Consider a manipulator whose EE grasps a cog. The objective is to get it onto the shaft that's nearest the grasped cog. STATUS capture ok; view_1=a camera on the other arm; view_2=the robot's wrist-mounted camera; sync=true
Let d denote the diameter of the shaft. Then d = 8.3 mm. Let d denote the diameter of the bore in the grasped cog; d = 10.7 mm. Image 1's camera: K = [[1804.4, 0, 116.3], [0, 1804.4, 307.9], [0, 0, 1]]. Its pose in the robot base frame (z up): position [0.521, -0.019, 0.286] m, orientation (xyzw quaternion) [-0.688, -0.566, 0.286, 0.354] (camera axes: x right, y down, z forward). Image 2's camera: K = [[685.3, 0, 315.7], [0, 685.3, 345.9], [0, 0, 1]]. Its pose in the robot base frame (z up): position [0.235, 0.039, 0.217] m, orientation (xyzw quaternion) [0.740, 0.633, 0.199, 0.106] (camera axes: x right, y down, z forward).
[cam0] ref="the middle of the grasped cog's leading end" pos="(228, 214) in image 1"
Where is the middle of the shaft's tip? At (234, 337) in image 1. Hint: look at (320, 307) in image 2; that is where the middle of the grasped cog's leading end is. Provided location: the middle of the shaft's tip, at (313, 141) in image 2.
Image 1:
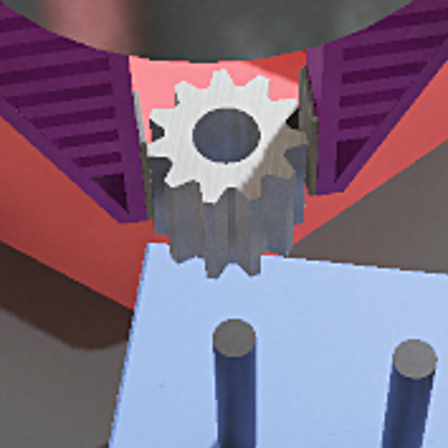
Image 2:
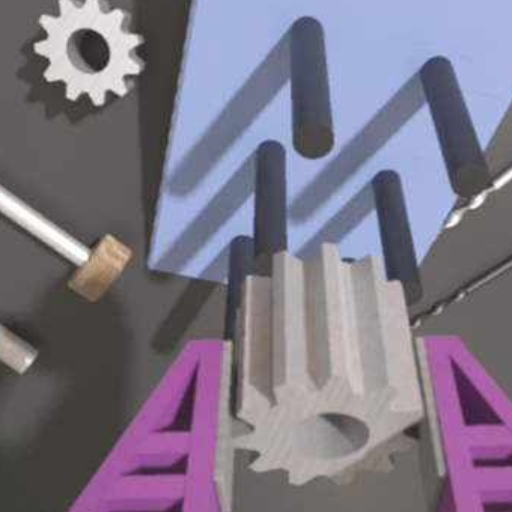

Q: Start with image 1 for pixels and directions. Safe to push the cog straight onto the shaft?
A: Yes. It's lined up and straight, so push it straight on.
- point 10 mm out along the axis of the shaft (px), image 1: (233, 312)
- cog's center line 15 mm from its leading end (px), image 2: (325, 385)
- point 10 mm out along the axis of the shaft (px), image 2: (315, 171)
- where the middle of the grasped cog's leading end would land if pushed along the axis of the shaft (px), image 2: (311, 143)
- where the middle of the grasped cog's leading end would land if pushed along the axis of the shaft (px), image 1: (232, 340)
